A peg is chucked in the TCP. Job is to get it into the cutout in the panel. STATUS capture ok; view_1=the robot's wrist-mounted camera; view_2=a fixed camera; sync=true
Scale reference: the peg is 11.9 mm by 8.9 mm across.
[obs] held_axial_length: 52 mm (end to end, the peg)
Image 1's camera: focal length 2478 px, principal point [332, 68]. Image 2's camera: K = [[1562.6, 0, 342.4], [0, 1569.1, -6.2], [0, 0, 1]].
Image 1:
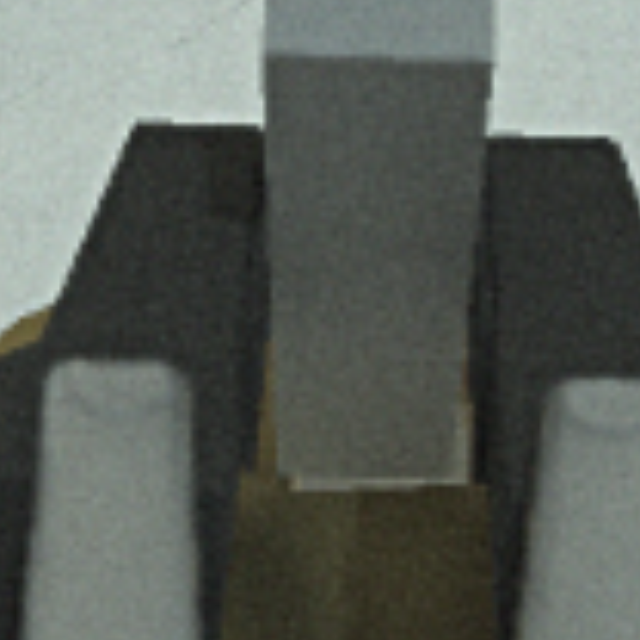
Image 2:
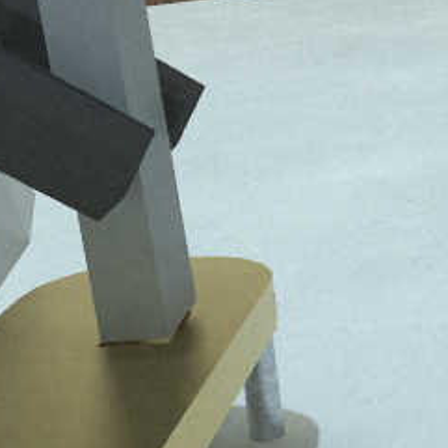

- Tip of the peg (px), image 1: [365, 418]
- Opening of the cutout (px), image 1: [378, 427]
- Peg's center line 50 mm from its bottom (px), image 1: [379, 10]
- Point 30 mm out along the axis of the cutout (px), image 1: [351, 204]
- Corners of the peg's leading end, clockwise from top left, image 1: [283, 357], [451, 363], [450, 481], [277, 474]
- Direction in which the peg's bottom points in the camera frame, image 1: [0.00, 0.54, 0.84]
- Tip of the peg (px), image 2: [149, 320]
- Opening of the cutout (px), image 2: [145, 328]
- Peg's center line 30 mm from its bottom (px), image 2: [108, 90]
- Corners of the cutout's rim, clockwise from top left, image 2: [124, 315], [192, 310], [168, 342], [96, 347]
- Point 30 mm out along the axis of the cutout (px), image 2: [114, 93]
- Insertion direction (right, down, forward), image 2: [0.11, 0.99, 0.10]
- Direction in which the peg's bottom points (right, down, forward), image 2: [0.15, 0.97, 0.17]
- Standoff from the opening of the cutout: 0.7 mm
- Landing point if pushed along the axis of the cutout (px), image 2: [150, 326]
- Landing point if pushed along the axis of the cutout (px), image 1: [366, 422]
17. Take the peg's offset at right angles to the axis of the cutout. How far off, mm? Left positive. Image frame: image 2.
-0.7 mm
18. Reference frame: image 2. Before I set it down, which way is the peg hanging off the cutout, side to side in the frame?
Right
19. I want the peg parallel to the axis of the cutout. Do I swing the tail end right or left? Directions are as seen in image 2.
Right
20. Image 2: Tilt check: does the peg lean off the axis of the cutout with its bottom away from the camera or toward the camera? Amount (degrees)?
Away, 3.6°
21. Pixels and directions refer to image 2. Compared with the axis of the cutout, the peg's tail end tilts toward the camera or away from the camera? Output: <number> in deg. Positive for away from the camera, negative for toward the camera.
-3.6
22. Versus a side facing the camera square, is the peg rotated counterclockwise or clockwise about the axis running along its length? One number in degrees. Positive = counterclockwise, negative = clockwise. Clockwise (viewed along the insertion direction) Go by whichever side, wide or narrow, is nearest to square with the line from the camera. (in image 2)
-21.9
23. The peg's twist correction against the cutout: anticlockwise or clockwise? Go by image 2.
The twist correction is anticlockwise.
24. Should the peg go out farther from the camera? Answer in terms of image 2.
No
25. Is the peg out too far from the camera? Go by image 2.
Yes
